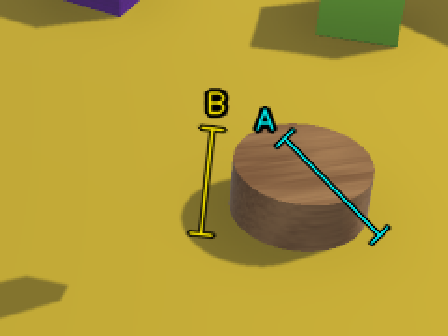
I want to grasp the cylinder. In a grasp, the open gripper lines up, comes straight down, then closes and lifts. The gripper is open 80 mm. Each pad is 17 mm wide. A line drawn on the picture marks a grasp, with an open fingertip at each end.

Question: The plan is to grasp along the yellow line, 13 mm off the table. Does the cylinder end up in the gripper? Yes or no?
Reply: No
